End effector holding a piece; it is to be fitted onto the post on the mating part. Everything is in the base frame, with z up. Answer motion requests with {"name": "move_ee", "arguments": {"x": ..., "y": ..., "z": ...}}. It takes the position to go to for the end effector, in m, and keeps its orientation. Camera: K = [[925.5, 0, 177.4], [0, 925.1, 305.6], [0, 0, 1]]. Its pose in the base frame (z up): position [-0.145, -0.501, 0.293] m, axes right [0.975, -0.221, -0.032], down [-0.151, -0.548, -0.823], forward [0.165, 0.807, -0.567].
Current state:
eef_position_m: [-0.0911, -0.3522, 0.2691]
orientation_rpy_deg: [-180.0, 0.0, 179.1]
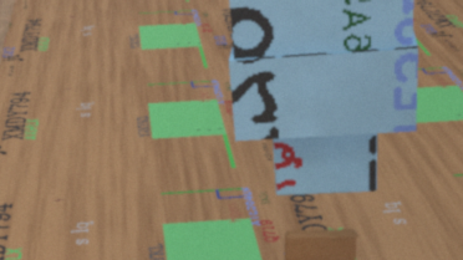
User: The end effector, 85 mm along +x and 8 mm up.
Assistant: {"name": "move_ee", "arguments": {"x": -0.0061, "y": -0.3522, "z": 0.2771}}

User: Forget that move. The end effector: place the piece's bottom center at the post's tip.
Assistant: {"name": "move_ee", "arguments": {"x": -0.0907, "y": -0.3502, "z": 0.2581}}
